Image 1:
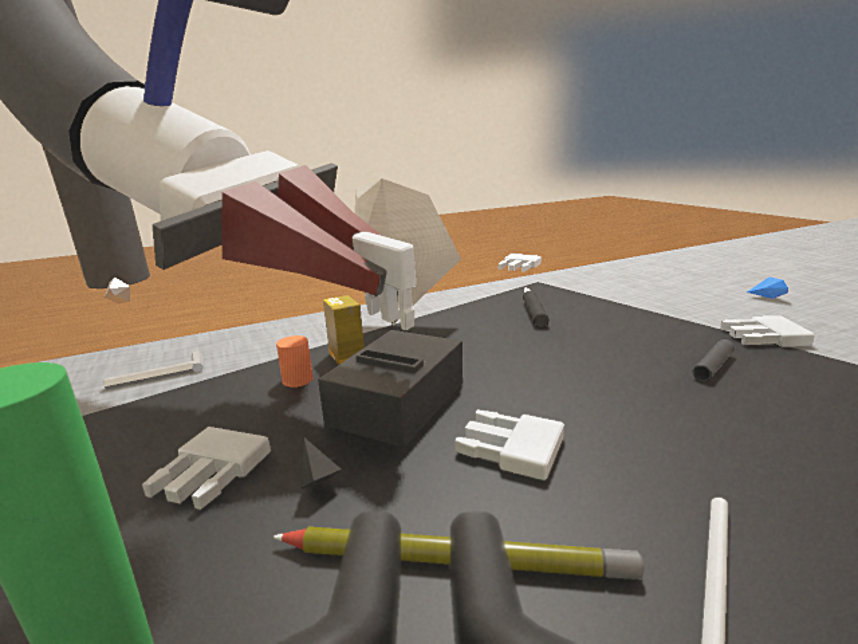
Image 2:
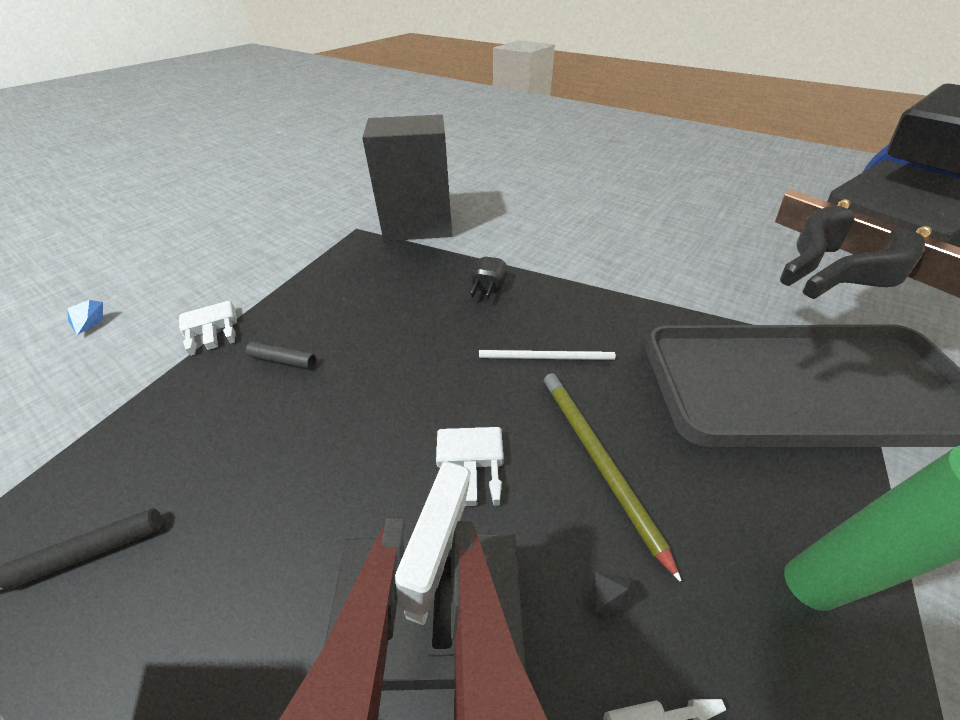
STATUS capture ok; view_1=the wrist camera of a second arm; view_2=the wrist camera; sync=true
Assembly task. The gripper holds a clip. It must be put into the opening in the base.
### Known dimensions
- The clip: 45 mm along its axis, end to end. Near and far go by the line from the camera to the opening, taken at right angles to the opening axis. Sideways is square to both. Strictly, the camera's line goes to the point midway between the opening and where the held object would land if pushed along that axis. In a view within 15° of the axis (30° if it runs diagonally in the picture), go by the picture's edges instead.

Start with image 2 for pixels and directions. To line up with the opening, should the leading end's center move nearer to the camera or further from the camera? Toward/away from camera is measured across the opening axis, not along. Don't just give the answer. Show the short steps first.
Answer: Image 2: leading end at (431, 575), opening at (443, 595)
Image 1: leading end at (390, 319), opening at (388, 357)
Let g be the gap along the axis, d the offset away from image 2's camera, and s the offset to the right in image 2
s ≈ -2.1 mm
In image 2 it looks 7.6 mm out along the axis: 0.26 g + 0.96 d + 0.02 s = 7.6
In image 1 it looks 20.2 mm out along the axis: 0.91 g - 0.09 d - 0.41 s = 20.2
Solving: g = 21.5 mm, d = 2.1 mm
=> nearer

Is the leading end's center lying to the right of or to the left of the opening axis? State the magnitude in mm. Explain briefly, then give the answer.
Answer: Leading end at (431, 575), opening at (443, 595)
Gap along the axis ≈ 21.4 mm
Pushed straight in, it lands at (437, 592)
Its miss has a component of 5.6 px to the left
Scale that way ≈ 2.63 px/mm
Offset = 5.6 / 2.63 = 2.1 mm
=> left, 2.1 mm

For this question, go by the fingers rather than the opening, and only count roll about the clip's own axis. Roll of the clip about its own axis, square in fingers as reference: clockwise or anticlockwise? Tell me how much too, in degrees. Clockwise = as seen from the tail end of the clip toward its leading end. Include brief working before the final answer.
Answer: Across its leading end, its midline runs from (422, 572) to (440, 578)
Square in the fingers, that would run from (422, 575) to (441, 575)
So it's rolled about 18° clockwise
=> clockwise, 18 degrees

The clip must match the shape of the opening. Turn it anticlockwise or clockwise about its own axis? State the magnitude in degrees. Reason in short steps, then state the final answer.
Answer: Across its leading end, its midline runs from (422, 572) to (440, 578)
Matched to the opening, that would run from (422, 575) to (441, 575)
So it's rolled about 18° clockwise
=> anticlockwise, 18 degrees

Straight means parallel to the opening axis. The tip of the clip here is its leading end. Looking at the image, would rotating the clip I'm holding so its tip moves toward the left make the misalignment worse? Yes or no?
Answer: Yes

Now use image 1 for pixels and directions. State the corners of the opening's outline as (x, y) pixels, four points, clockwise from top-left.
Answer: (359, 354), (366, 349), (419, 359), (413, 365)

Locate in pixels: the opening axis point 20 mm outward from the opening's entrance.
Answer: (386, 323)

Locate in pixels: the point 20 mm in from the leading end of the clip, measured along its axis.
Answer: (386, 285)

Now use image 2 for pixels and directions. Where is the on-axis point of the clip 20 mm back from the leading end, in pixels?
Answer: (433, 553)

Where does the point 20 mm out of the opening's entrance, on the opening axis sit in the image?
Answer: (439, 579)

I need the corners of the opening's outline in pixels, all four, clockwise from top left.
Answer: (436, 550), (454, 549), (452, 648), (431, 649)

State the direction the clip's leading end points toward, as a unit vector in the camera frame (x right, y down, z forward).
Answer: [-0.11, 0.71, 0.69]

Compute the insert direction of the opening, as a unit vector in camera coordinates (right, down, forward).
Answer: [0.02, 0.69, 0.72]

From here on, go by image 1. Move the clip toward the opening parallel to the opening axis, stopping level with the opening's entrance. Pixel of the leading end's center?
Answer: (393, 355)

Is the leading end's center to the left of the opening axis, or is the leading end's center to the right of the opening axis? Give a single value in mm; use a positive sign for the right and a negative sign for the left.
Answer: 2.5

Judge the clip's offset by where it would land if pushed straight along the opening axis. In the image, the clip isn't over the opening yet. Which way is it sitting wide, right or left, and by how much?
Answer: Right, 2.5 mm
